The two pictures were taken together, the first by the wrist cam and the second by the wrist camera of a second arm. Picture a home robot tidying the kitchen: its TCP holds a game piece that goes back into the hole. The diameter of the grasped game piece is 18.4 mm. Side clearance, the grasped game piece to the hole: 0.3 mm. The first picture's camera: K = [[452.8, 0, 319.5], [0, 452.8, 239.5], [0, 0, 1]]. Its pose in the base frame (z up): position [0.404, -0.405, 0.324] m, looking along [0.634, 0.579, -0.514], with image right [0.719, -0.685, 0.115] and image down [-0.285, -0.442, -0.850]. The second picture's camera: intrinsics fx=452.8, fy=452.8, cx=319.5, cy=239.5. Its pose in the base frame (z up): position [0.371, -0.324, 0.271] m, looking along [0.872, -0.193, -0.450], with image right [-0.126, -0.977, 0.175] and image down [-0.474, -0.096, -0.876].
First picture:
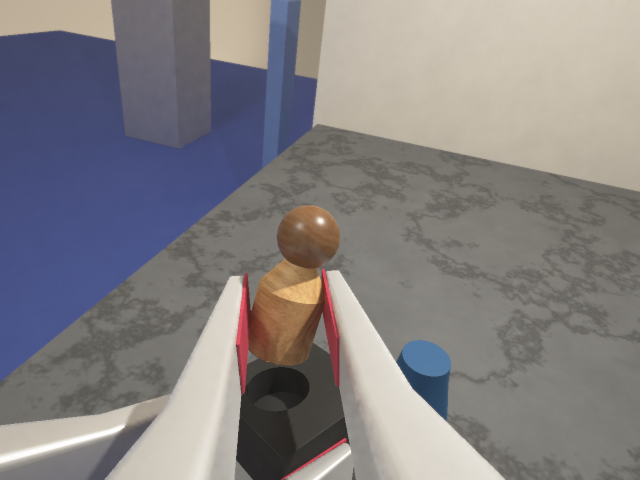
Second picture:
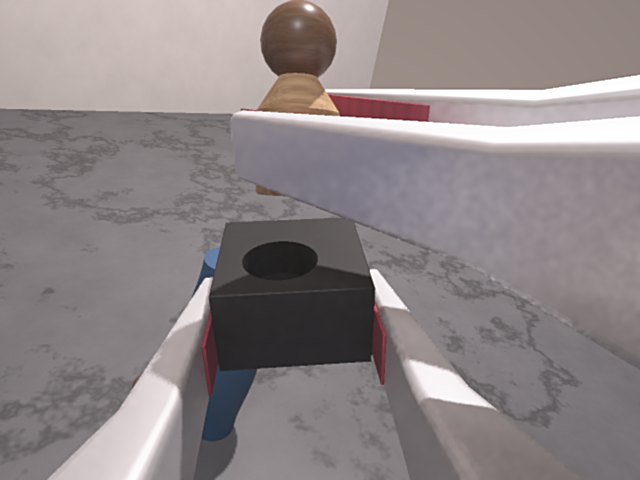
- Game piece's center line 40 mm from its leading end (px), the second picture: (299, 6)
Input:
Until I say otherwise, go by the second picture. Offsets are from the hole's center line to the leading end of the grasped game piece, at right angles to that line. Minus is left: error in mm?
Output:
4.6 mm
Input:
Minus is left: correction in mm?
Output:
-4.6 mm
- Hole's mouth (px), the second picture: (280, 259)
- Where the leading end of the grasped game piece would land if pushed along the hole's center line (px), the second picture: (299, 264)
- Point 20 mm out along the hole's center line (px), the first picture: (274, 332)
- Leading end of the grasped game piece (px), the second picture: (296, 194)
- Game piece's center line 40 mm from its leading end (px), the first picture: (316, 210)
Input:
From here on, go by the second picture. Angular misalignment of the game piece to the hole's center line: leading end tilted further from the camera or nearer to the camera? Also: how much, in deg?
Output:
Nearer, 19.9 deg
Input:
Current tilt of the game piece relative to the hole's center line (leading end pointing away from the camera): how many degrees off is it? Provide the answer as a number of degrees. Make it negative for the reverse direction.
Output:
-19.9
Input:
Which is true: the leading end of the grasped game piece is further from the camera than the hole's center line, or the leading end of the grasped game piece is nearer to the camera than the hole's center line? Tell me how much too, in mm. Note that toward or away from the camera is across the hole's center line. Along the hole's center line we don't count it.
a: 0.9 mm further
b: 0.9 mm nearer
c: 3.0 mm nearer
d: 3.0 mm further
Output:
c
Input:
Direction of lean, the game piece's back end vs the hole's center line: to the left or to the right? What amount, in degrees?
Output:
Right, 3.4 deg
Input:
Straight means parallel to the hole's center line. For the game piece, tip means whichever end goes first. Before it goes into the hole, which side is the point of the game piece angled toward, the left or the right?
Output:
It's angled toward the left.
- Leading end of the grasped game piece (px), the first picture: (275, 348)
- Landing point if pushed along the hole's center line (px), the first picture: (279, 400)
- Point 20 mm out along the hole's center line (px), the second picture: (275, 184)
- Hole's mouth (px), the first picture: (278, 387)
